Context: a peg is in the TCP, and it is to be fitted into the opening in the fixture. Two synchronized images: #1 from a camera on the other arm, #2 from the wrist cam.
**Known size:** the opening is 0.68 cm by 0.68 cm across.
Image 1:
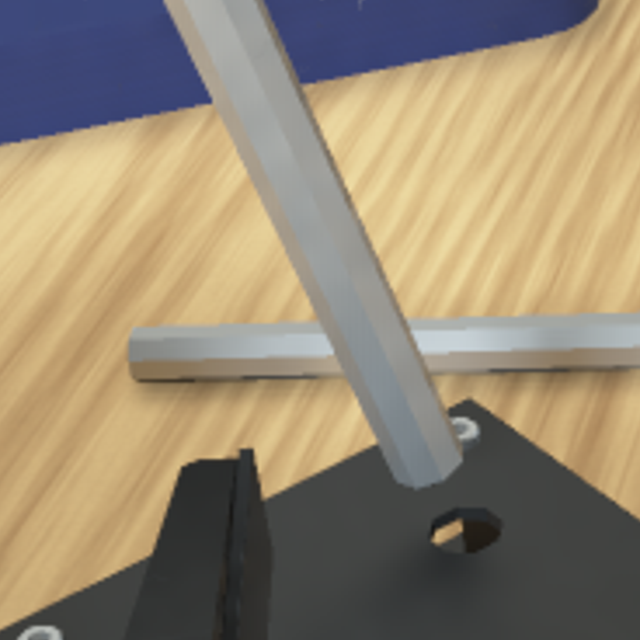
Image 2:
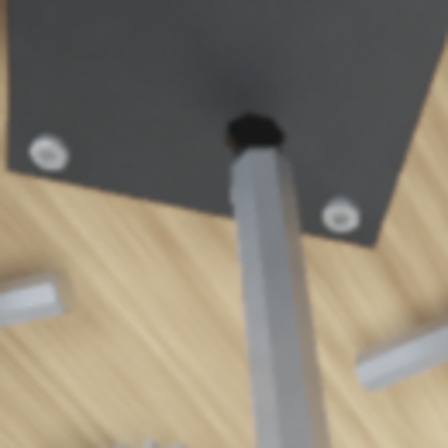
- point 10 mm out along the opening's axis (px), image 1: (457, 446)
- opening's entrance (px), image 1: (466, 529)
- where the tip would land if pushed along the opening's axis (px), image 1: (438, 533)
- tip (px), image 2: (261, 174)
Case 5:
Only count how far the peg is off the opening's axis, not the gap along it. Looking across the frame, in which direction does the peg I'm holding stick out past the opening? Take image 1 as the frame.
To the left.
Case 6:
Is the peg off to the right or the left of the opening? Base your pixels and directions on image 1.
It's off to the left.
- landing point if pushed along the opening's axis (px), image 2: (269, 124)
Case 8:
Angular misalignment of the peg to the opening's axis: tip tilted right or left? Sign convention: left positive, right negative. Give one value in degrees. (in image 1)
-15
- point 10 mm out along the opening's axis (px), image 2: (244, 199)
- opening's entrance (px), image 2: (254, 138)
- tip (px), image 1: (430, 465)
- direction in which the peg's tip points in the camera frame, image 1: [0.30, 0.71, 0.64]
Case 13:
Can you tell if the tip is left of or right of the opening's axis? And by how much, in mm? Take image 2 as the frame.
1 mm right
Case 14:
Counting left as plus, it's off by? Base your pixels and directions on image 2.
-1 mm
